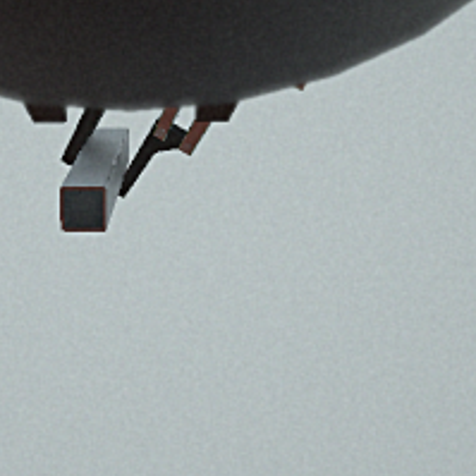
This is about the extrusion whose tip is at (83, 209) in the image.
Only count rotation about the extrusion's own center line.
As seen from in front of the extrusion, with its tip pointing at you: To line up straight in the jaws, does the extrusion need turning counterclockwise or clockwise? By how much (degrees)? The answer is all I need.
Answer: 30° clockwise
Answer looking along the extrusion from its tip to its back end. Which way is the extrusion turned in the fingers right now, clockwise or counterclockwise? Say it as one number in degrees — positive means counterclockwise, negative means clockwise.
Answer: 30
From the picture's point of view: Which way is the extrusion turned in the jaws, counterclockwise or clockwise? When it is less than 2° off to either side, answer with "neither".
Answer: Counterclockwise
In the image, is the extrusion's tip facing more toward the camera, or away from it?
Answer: Toward
